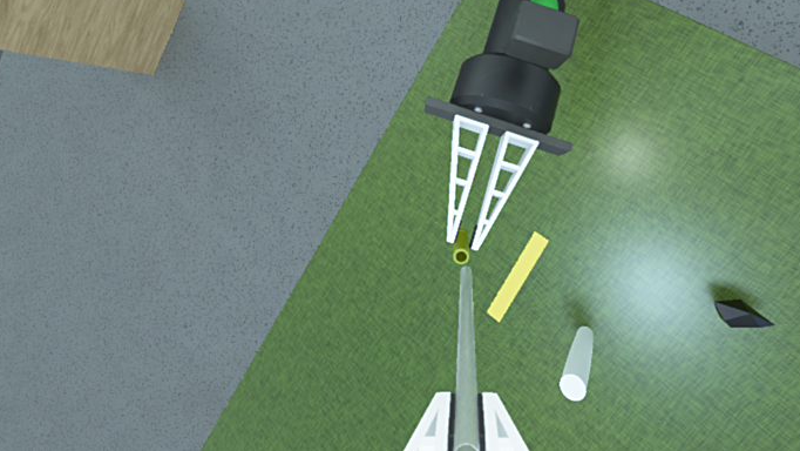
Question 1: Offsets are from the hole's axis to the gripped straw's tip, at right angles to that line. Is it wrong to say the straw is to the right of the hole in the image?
No

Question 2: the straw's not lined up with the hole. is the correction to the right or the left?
to the left

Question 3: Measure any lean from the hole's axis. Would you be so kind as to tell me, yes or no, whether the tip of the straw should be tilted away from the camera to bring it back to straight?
No

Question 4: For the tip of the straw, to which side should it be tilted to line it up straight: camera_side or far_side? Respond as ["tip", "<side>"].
["tip", "camera_side"]

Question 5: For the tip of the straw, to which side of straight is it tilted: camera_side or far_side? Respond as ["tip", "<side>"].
["tip", "far_side"]

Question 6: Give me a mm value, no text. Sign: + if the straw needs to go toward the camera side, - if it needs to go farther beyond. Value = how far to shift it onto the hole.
-4.3
